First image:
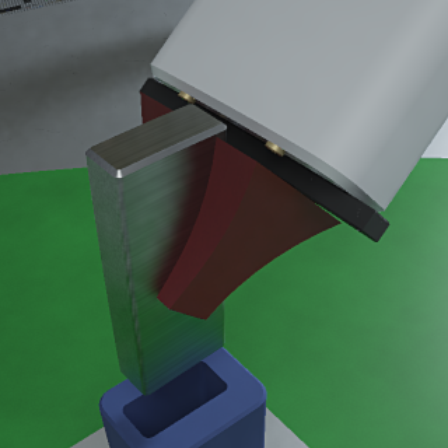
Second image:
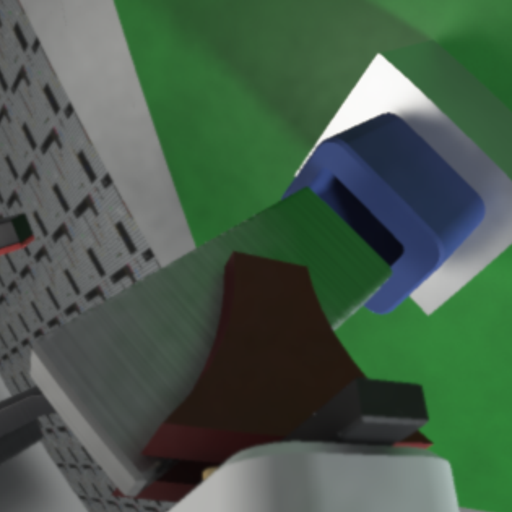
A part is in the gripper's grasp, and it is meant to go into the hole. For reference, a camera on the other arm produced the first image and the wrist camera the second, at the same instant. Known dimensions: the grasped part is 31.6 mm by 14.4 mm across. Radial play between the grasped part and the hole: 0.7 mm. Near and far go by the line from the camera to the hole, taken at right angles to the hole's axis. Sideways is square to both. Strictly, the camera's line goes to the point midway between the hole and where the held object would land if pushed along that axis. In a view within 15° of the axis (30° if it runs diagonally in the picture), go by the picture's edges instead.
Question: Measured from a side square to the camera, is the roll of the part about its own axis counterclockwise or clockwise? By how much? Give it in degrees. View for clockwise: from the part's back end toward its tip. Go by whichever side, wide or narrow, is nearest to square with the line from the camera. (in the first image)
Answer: 34° counterclockwise
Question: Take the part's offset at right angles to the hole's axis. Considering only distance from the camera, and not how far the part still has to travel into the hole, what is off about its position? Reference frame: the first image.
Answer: It is too far from the camera
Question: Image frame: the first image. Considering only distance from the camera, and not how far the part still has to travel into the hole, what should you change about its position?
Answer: Move it closer to the camera
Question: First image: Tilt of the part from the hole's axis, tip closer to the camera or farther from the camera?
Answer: Farther
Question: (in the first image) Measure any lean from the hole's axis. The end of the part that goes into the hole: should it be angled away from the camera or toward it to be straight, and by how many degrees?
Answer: Toward the camera, 2°
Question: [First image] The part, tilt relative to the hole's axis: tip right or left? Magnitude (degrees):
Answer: 1° left
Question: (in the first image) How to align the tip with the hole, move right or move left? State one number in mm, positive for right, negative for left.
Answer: -0.7
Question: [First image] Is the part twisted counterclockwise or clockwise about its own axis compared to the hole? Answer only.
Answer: Counterclockwise
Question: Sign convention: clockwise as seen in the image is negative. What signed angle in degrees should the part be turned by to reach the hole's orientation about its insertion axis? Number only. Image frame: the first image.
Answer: -2
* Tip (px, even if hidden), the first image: [172, 358]
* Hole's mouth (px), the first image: [175, 398]
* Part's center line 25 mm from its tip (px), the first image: [168, 302]
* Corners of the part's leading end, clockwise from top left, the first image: [123, 370], [197, 324], [221, 346], [146, 395]
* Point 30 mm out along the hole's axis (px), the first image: [167, 334]
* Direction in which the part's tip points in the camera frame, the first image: [-0.06, 0.62, 0.78]
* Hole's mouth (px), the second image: [350, 223]
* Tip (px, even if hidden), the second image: [339, 242]
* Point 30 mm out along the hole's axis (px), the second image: [286, 268]
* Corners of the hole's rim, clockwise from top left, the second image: [324, 164], [407, 249], [376, 281], [298, 199]
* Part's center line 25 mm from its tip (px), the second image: [278, 286]
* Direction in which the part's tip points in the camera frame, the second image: [0.63, -0.38, 0.67]
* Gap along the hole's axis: 13.6 mm
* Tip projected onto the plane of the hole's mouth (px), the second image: [365, 223]
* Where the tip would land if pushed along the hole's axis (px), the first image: [175, 385]
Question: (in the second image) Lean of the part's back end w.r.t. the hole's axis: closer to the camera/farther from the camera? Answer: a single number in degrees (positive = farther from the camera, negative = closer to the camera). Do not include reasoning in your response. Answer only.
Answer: 2
